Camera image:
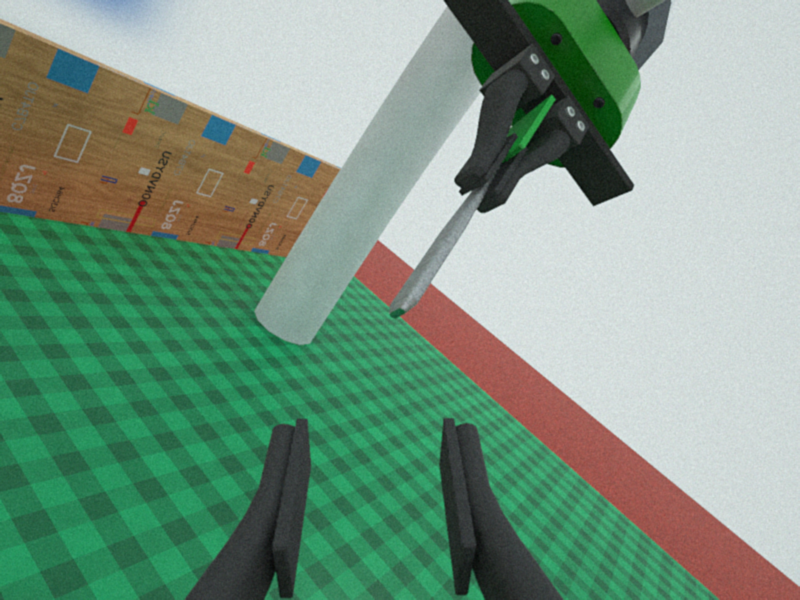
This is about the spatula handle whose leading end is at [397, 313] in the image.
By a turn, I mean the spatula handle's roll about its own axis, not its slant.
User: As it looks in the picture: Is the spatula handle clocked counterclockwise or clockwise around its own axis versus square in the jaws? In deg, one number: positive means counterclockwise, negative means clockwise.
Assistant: 6
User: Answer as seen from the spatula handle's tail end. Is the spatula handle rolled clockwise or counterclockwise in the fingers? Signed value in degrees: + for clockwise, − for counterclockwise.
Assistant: 6
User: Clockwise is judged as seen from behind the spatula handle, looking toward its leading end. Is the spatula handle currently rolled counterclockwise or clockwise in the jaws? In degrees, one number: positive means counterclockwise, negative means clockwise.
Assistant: -6
